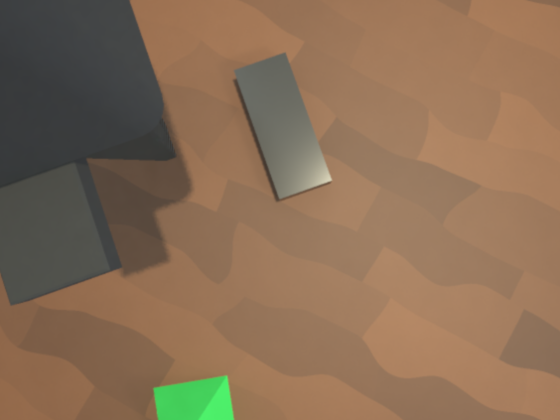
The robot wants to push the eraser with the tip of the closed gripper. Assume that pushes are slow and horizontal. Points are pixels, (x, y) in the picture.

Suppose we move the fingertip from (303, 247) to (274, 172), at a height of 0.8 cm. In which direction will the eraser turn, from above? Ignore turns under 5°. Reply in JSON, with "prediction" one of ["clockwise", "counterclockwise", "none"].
{"prediction": "clockwise"}
